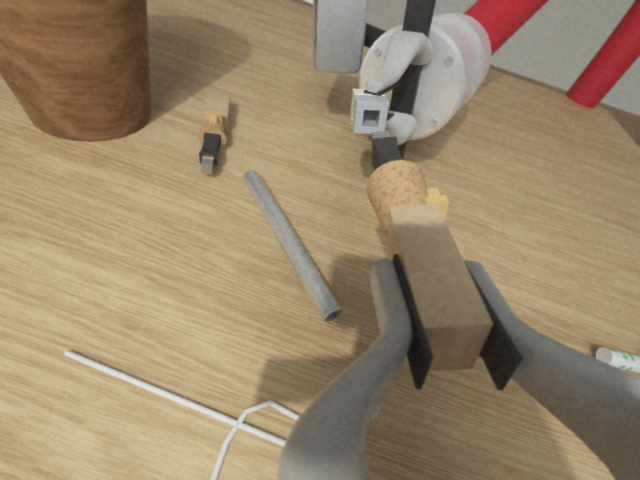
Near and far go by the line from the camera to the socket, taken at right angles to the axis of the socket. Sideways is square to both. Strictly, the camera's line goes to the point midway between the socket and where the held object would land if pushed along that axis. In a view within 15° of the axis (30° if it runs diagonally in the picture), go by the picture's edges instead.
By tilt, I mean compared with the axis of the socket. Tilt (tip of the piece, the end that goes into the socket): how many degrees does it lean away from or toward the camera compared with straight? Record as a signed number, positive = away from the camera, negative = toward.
-4°
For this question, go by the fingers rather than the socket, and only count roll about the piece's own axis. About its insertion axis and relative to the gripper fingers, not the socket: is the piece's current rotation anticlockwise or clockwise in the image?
anticlockwise
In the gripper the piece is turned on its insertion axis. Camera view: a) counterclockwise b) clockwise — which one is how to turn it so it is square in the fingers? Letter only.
b
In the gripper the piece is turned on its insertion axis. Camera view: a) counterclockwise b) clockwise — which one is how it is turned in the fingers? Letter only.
a
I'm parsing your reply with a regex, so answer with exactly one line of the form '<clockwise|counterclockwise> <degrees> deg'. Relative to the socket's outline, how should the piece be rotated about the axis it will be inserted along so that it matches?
clockwise 8 deg
